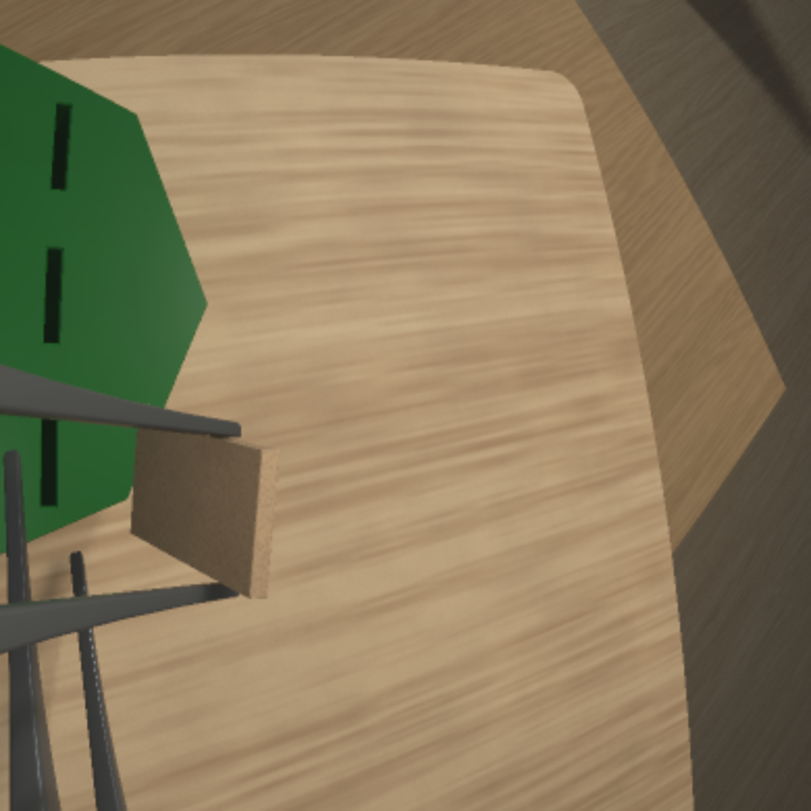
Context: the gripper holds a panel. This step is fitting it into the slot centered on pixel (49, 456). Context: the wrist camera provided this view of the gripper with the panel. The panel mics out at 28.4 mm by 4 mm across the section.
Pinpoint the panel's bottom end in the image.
[140, 476]
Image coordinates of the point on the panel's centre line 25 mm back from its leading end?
[183, 493]
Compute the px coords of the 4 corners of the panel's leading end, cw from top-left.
[137, 418], [152, 419], [144, 532], [129, 533]
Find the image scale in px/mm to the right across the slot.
3.4
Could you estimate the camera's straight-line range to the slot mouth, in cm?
26.5 cm
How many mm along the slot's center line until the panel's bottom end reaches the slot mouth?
Hard to tell from nearly end-on: roughly 37 to 65 mm. A side view would settle it.
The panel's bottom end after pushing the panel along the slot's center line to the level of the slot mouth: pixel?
[95, 481]
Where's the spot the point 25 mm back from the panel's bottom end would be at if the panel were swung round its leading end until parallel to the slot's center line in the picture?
[174, 472]
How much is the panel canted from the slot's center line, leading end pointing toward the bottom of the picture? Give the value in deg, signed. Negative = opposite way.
-10.5
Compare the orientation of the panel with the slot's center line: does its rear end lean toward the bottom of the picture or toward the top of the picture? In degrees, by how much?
Down, 10.5°
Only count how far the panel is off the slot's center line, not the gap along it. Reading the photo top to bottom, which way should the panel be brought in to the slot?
Toward the top
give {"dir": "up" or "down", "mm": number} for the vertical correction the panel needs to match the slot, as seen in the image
{"dir": "up", "mm": 7}
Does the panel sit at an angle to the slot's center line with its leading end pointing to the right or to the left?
Left
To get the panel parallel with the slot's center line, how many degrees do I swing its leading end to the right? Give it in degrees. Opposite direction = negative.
+5.4
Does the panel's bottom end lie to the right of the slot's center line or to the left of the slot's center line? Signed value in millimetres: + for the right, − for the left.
+14
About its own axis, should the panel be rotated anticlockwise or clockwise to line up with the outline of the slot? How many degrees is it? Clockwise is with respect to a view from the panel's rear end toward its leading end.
0.0°
